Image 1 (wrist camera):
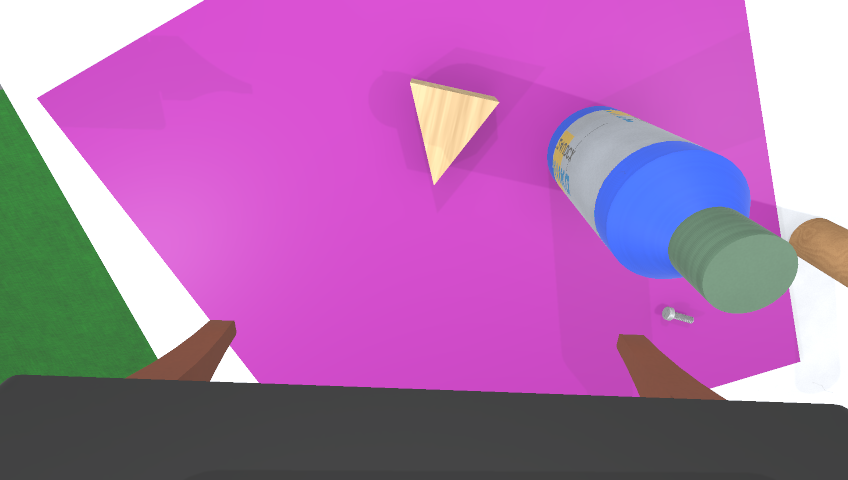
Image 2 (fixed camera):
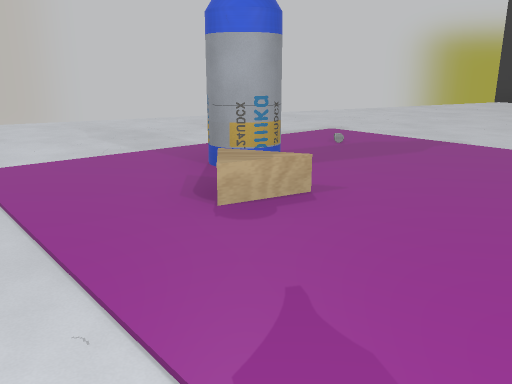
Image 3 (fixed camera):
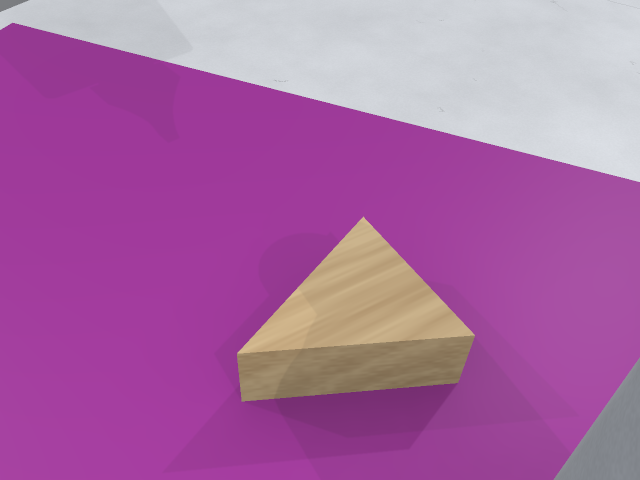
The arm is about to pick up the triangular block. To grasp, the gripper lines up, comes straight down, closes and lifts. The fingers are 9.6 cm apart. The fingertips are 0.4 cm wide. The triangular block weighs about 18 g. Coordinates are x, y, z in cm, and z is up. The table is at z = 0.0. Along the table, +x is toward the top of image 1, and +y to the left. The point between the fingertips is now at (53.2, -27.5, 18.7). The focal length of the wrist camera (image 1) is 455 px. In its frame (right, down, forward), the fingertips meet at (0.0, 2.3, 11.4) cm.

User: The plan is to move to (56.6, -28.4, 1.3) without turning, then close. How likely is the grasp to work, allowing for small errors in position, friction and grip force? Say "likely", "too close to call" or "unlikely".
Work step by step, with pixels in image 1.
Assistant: Open fingertips: (363, 95) and (532, 100)
Their height above the table: 1.3 cm
Way in: clear.
The fingers overlap it by 1.0 cm from their tips.
Width at the pads: 4.8 cm
Once gripped, the pads press on it about 10° from head-on.
Weight: about 18 g
Center of mass: (447, 121), 1.6 cm horizontally from the middle of where it's gripped
The pads can hold that.
Answer: likely

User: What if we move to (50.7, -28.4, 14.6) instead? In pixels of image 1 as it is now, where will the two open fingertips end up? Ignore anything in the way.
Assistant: (320, 315) and (589, 325)

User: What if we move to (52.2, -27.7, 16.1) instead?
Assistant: (280, 305) and (587, 315)

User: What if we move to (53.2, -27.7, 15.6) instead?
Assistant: (282, 267) and (588, 277)

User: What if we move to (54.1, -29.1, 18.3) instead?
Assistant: (300, 290) and (685, 303)

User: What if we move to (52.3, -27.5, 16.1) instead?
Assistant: (273, 301) and (582, 311)
